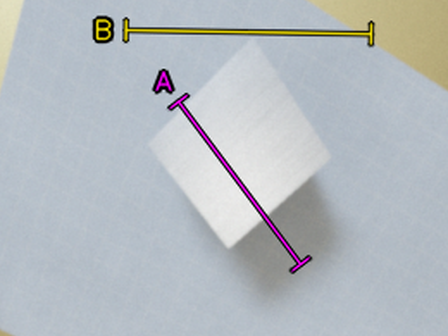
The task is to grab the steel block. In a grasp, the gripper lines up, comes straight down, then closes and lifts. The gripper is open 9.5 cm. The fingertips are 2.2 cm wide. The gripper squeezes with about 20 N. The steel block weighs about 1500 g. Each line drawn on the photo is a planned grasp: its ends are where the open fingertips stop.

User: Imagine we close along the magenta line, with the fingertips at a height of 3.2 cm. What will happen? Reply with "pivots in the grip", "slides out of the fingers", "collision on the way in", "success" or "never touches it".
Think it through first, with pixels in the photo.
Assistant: Open fingertips: (178, 101) and (300, 264)
Way in: clear.
The fingers overlap it by 2.5 cm from their tips.
Width at the pads: 5.5 cm
Once gripped, the pads press on it head-on.
Weight: about 1500 g
Center of mass: (239, 158), 0.7 cm horizontally from the middle of where it's gripped
The pads can hold that.
Answer: success
